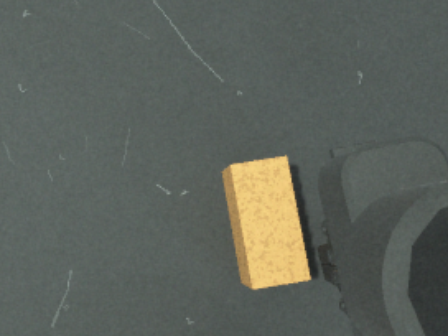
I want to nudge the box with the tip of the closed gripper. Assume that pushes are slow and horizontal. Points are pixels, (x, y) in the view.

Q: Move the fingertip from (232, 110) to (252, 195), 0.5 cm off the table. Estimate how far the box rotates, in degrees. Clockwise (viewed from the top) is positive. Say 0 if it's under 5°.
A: 0
